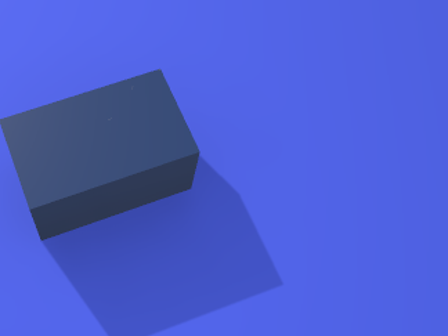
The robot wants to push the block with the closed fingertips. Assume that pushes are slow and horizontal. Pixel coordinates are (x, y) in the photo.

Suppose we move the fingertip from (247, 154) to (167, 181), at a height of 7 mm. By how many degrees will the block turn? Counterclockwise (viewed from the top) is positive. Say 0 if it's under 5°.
-15
